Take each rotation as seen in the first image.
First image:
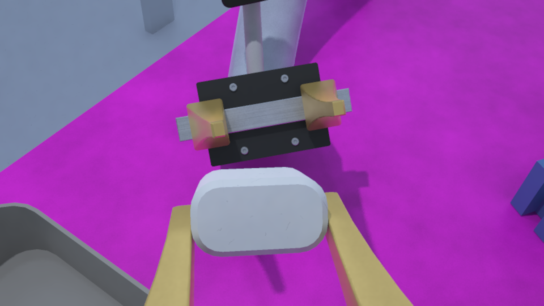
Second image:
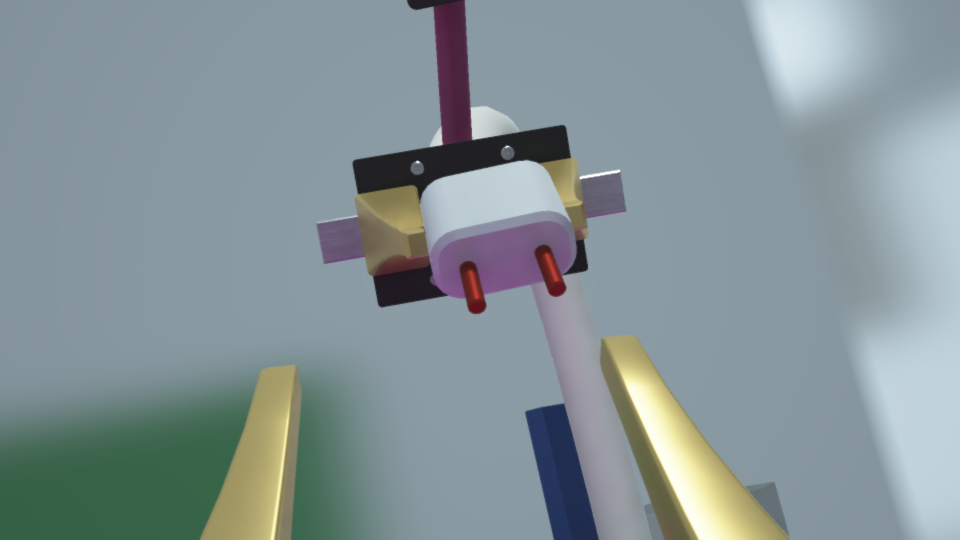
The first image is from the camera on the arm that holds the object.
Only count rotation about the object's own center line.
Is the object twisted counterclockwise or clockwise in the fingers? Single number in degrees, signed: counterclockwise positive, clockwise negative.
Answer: -3

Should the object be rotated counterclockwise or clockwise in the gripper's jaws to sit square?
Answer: counterclockwise
